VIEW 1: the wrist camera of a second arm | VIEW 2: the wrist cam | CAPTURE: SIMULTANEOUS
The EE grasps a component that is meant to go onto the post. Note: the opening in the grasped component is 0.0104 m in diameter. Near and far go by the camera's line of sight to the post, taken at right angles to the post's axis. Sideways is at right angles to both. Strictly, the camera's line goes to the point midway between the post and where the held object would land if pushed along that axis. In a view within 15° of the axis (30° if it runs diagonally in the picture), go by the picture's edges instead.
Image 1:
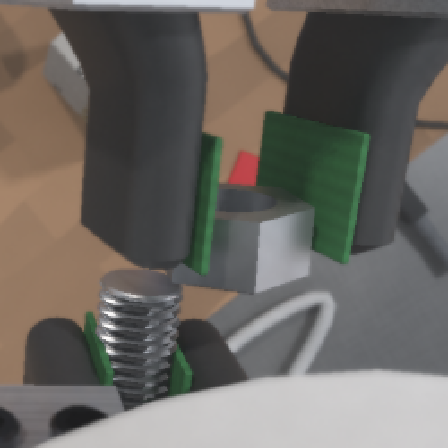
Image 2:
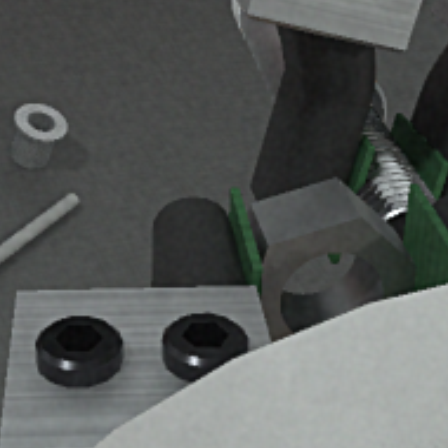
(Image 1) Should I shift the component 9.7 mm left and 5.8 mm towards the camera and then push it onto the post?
Not yet. Tilt the component's tail end 4 degrees right, pivoting on its leading end. Then make that move, and guide it straight on.
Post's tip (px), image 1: (141,281)
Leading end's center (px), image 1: (227,267)
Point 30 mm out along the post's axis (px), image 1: (166,22)
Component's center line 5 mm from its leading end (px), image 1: (229,228)
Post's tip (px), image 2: (411,246)
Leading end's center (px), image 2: (308,252)
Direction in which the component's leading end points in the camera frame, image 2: [-0.11, -0.37, 0.92]
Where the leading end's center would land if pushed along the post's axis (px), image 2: (306,247)
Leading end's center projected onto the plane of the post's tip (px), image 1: (226,275)
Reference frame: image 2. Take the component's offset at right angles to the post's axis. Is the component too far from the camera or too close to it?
Too close to the camera, by 5.3 mm.
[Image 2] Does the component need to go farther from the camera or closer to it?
Farther from the camera, by 5.3 mm.
